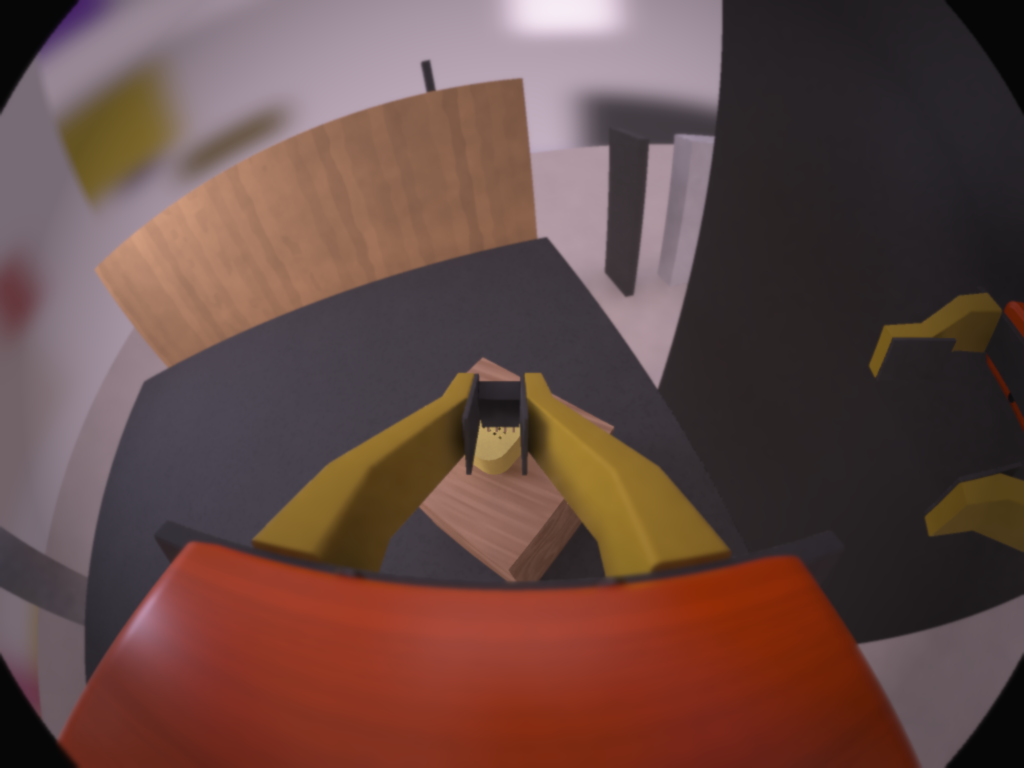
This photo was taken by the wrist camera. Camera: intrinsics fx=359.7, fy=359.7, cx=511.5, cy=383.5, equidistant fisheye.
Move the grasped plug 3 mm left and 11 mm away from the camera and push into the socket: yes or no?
No. Swing the grasped plug's back end 5° left and 7° away from the camera, pivoting on its bottom. Roll it 38° clockwise, as seen from its back end. Then make that move, and slide it straight in.
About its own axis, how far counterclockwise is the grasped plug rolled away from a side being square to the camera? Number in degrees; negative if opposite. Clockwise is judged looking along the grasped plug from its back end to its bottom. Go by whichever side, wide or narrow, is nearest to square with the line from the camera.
-4
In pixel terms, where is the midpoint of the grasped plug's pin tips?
[501, 427]
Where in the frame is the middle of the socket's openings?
[494, 429]
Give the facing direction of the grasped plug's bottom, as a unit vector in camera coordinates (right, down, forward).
[0.00, 0.55, 0.83]
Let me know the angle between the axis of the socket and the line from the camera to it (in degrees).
33°
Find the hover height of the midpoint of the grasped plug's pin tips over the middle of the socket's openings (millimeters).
17 mm
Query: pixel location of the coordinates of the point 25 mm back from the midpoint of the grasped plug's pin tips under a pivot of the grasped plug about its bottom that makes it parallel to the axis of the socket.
[492, 391]
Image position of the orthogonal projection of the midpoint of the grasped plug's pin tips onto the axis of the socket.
[488, 408]
